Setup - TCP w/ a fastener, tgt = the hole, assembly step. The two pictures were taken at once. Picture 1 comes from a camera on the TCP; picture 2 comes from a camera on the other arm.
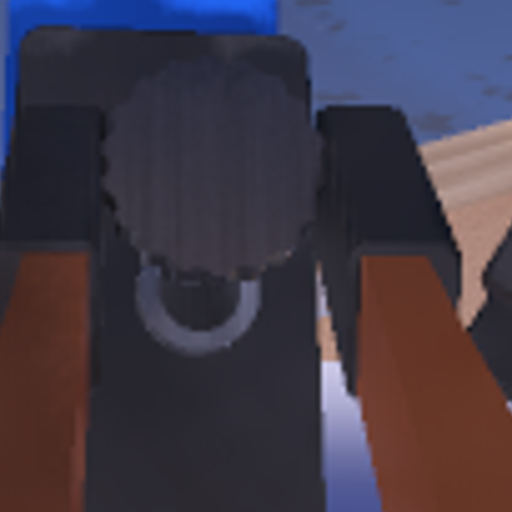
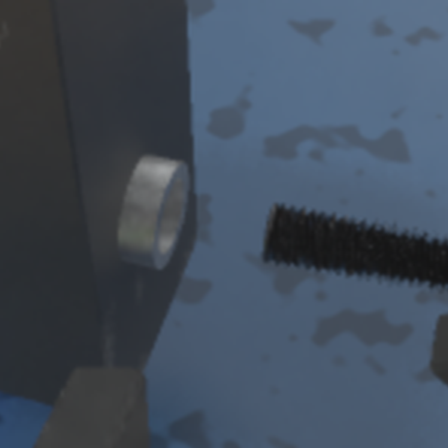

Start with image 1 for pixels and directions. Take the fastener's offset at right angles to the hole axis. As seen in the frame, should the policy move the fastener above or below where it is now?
Below
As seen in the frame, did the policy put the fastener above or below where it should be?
Above
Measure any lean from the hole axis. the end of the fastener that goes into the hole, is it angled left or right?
right
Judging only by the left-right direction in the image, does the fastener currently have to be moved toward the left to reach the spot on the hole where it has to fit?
No
